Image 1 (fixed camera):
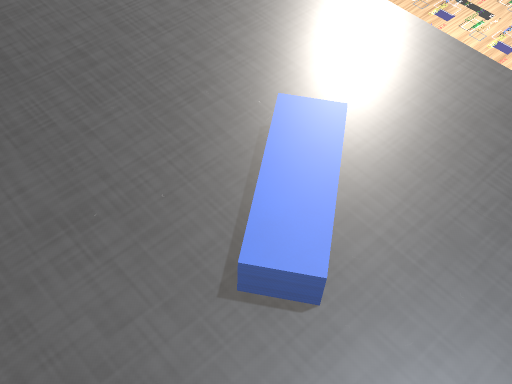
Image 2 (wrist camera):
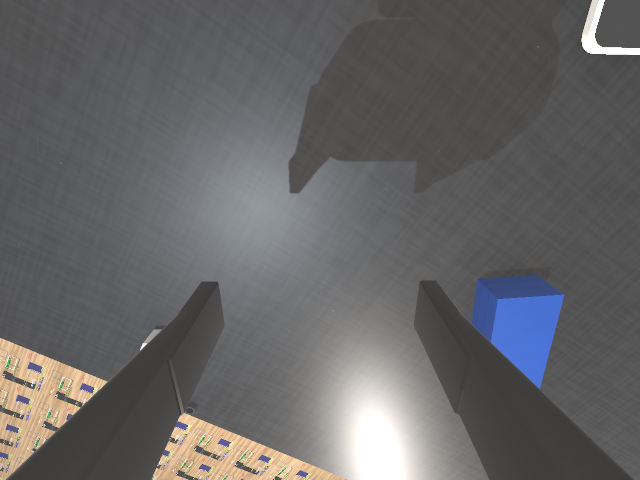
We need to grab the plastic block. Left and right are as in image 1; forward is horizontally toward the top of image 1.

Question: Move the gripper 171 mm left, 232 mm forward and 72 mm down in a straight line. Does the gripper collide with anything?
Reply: No.
